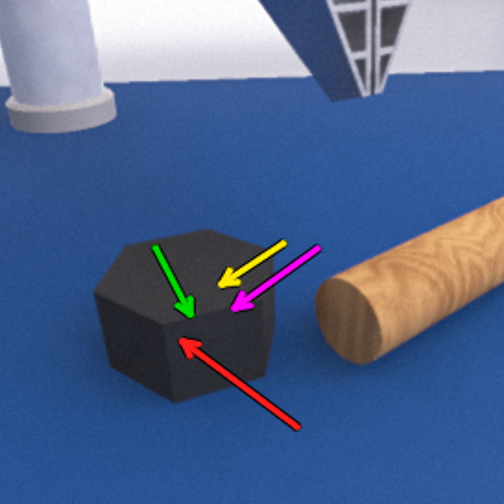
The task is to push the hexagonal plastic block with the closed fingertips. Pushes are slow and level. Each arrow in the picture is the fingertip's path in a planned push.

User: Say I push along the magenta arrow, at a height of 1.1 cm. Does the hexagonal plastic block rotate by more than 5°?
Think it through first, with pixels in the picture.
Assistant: The push goes from (317, 248) to (234, 308).
In the picture, it goes mostly left.
The center of mass is at (192, 308). Projected to the push's height, it's at (194, 319).
The push's line passes below the center of mass.
Pushing left, below the center of mass, turns it clockwise.
Answer: Yes.
